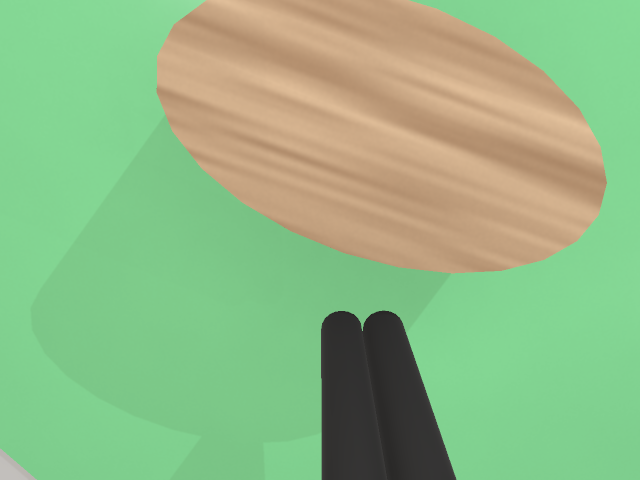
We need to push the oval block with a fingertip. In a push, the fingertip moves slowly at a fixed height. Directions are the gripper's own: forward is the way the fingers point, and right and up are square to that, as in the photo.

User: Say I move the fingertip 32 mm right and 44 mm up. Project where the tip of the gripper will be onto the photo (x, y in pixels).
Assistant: [542, 146]

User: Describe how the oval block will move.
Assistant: It slides, and turns counterclockwise by about 45° (seen from above).

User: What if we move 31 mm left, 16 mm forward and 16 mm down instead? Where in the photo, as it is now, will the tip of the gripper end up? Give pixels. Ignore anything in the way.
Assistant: [229, 389]

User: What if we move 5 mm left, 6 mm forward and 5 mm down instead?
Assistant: [335, 365]

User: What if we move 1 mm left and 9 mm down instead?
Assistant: [355, 401]

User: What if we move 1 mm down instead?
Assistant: [361, 366]

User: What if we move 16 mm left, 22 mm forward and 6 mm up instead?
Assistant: [287, 294]
